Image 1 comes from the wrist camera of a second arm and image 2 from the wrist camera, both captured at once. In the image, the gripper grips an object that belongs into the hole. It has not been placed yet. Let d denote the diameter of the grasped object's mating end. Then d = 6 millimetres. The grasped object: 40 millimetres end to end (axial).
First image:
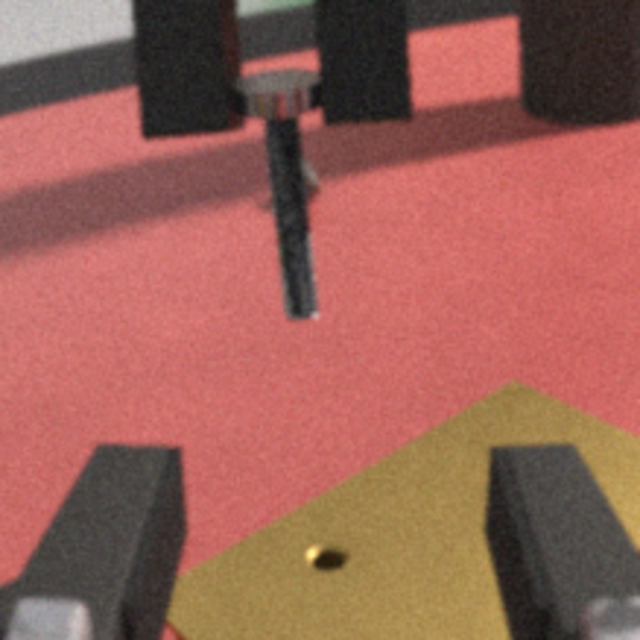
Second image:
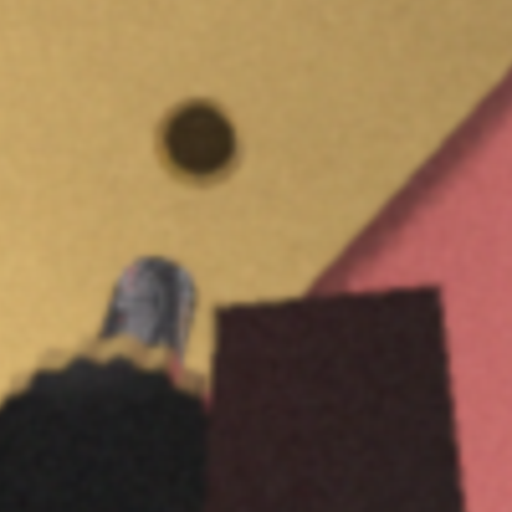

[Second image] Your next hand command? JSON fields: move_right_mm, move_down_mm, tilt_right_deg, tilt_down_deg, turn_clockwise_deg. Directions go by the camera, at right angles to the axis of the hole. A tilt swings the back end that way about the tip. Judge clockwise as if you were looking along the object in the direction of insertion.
{"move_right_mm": 0.1, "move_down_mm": 0.0, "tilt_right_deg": 0, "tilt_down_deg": 0, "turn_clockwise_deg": 0}
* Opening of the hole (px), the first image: (328, 556)
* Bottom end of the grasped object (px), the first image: (301, 314)
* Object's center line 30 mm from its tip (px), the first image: (283, 141)
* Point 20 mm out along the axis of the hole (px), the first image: (319, 475)
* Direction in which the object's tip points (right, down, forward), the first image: [0.08, 0.88, 0.48]
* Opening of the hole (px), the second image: (200, 142)
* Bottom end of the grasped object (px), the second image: (156, 293)
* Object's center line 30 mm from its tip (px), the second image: (120, 421)
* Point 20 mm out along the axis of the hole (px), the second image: (186, 191)
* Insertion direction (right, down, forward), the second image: [-0.06, -0.28, 0.96]
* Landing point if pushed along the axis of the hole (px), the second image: (199, 142)
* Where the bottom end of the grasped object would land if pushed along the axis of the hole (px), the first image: (328, 557)
